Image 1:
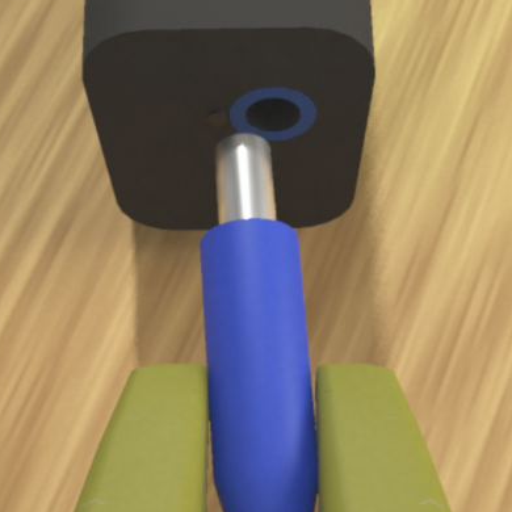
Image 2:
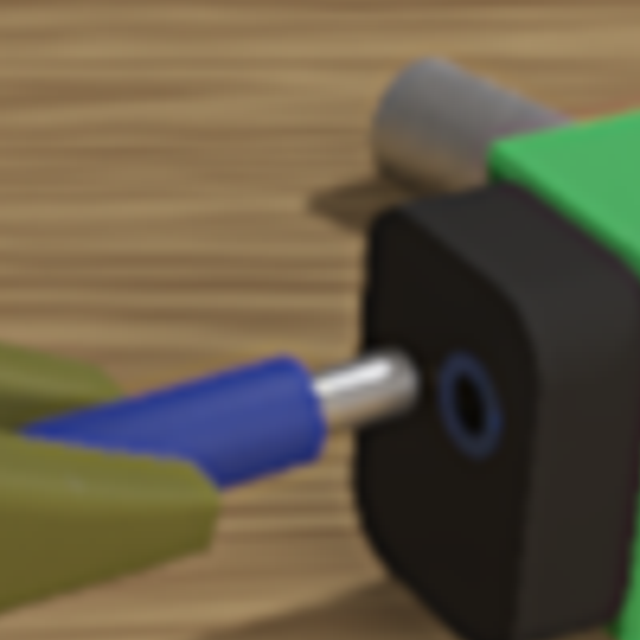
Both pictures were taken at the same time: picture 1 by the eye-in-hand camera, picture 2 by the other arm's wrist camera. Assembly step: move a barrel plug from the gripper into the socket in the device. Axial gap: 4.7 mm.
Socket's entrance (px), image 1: (273, 114)
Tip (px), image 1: (241, 143)
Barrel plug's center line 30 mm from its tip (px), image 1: (263, 434)
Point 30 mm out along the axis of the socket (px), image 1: (280, 392)
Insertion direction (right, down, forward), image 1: [-0.02, -0.96, 0.29]
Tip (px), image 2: (404, 378)
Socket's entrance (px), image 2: (469, 405)
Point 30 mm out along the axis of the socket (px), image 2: (157, 488)
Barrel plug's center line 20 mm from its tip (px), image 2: (202, 437)
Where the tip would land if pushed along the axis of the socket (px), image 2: (451, 366)
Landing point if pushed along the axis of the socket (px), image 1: (241, 102)

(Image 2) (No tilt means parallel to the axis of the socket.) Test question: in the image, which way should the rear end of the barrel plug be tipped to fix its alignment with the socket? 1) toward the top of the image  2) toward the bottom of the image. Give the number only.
1

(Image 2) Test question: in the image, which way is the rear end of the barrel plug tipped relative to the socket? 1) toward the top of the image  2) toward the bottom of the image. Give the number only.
2

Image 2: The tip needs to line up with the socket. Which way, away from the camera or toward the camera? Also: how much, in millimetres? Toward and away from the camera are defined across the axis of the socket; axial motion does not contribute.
Toward, 1.4 mm

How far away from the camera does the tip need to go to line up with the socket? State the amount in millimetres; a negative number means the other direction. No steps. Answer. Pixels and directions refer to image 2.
-1.4

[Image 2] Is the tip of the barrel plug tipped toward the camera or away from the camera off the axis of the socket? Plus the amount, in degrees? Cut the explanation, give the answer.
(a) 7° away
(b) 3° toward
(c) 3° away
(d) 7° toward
c
